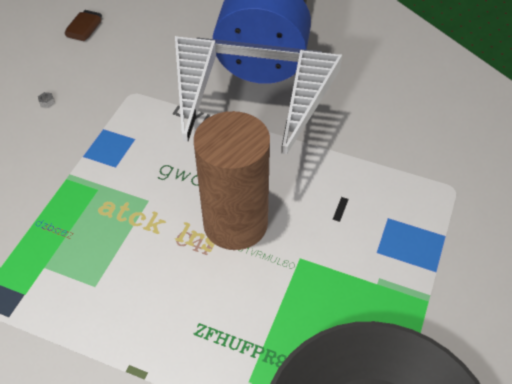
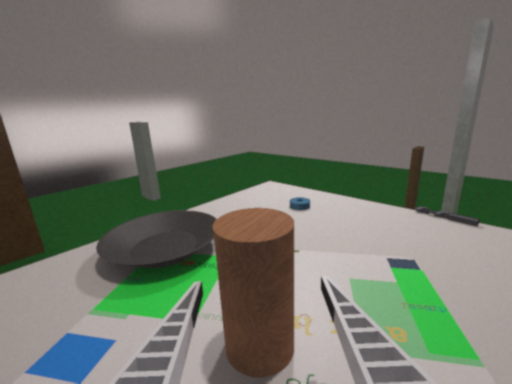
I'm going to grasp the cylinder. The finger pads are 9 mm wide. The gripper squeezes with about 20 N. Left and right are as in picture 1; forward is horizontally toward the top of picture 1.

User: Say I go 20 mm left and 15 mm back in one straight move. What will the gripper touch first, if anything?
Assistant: The cylinder
